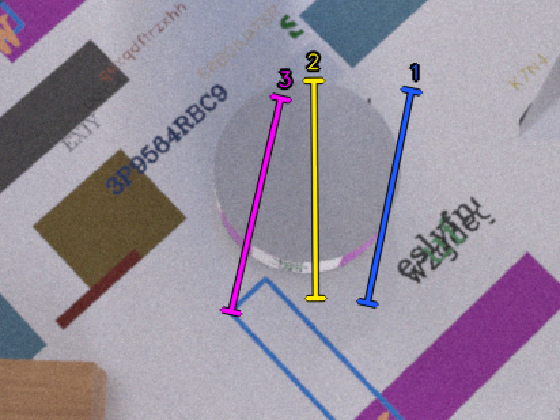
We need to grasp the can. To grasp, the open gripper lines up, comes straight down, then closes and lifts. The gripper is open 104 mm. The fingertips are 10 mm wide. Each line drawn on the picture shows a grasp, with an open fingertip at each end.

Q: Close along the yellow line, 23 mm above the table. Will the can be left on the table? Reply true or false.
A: false
